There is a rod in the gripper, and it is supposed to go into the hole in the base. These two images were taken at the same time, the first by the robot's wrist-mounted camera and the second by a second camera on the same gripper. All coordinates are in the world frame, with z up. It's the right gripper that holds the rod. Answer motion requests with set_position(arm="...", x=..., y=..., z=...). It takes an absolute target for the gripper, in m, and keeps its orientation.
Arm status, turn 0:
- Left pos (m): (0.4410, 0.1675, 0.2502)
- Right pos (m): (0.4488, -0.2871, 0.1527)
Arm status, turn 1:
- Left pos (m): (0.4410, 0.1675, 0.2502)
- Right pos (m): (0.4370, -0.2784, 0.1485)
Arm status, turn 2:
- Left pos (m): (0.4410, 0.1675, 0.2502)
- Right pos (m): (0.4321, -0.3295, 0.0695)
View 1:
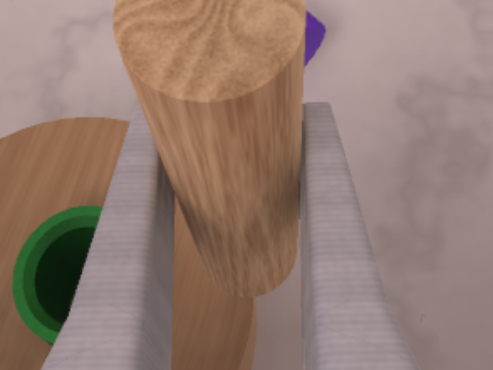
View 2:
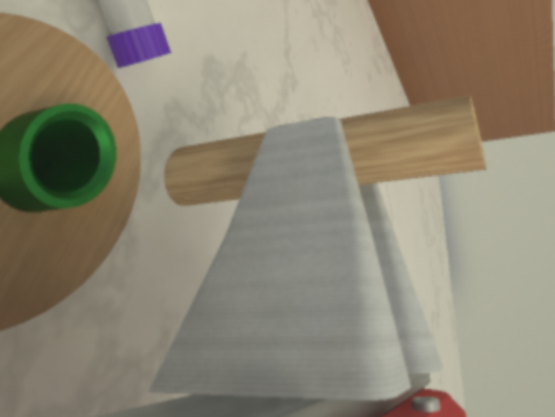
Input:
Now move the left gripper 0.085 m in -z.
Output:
set_position(arm="left", x=0.4410, y=0.1675, z=0.1652)
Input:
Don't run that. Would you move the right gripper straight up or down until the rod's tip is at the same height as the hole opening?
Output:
set_position(arm="right", x=0.4321, y=-0.3295, z=0.0633)
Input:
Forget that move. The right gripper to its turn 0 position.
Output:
set_position(arm="right", x=0.4488, y=-0.2871, z=0.1527)
